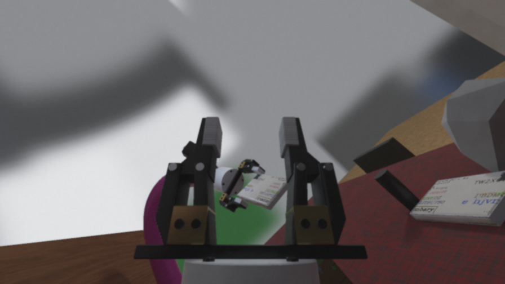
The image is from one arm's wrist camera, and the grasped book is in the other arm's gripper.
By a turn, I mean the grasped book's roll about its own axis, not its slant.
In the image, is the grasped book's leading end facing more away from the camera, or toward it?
Toward
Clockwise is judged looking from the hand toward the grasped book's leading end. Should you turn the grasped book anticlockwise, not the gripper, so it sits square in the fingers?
No
